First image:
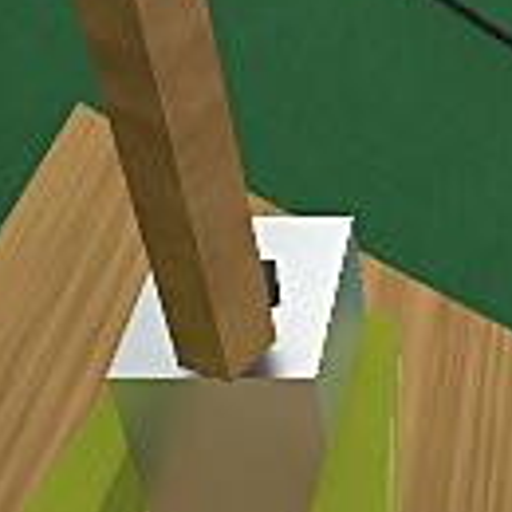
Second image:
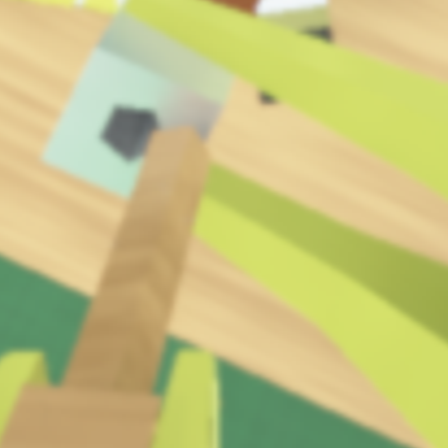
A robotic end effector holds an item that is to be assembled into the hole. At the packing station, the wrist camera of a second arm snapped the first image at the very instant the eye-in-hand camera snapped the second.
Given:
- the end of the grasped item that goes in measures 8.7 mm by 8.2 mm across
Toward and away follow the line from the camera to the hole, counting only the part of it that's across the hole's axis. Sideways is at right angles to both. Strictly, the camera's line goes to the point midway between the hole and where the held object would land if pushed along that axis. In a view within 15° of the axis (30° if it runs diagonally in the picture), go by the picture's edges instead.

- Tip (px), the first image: [227, 340]
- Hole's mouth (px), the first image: [238, 291]
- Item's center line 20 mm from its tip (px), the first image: [189, 184]
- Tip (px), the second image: [178, 152]
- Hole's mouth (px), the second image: [132, 133]
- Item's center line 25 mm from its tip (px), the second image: [147, 253]
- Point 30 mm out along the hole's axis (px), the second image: [75, 251]
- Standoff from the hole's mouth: 1.5 mm
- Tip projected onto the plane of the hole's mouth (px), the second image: [180, 147]
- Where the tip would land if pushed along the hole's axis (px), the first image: [229, 351]
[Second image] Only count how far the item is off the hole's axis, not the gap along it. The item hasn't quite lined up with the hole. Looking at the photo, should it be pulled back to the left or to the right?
It should be pulled back to the left.
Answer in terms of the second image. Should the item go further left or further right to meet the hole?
left
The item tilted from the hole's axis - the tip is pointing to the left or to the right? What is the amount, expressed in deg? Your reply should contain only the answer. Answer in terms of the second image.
2° left
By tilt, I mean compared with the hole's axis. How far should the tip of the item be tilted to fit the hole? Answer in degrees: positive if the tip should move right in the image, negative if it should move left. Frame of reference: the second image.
+2°
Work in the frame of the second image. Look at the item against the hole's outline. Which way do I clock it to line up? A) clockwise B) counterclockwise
A
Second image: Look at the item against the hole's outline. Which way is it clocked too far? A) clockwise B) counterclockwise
B
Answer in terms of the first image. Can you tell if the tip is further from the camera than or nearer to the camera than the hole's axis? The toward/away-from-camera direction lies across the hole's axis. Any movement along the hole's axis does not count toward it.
Nearer
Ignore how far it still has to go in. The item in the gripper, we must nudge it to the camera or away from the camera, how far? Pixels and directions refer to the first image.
Away from the camera, 6.6 mm.
